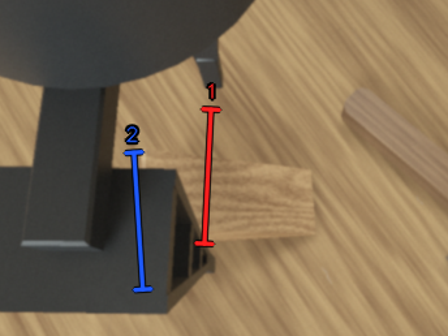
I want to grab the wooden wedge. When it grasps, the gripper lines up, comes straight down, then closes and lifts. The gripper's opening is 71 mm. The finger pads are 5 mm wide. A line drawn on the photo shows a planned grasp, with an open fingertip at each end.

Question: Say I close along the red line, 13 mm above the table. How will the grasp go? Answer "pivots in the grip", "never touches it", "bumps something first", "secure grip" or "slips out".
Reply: secure grip
